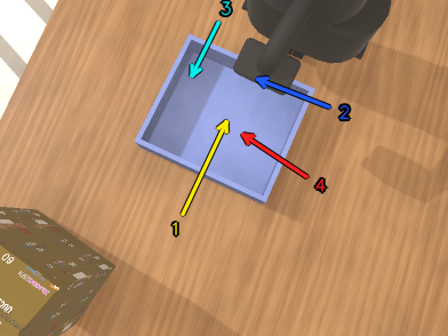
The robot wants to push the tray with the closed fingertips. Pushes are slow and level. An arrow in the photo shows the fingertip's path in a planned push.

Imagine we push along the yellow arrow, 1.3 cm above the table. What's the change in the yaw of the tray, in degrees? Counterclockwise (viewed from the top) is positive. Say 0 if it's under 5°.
0
